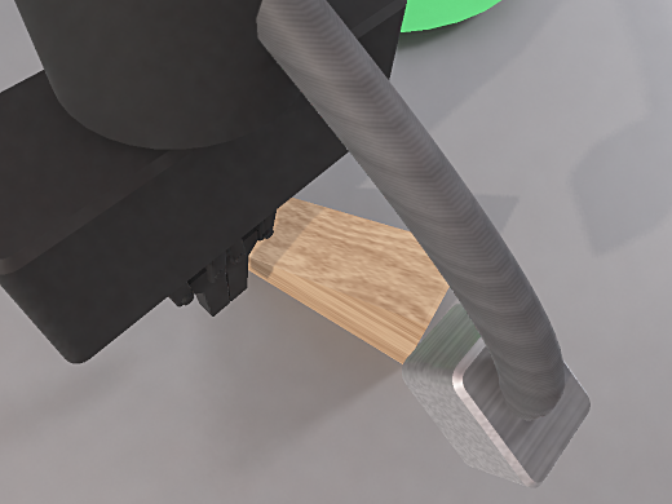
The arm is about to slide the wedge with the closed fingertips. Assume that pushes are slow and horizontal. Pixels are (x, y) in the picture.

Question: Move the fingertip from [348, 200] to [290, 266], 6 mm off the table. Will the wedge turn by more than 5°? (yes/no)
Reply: yes
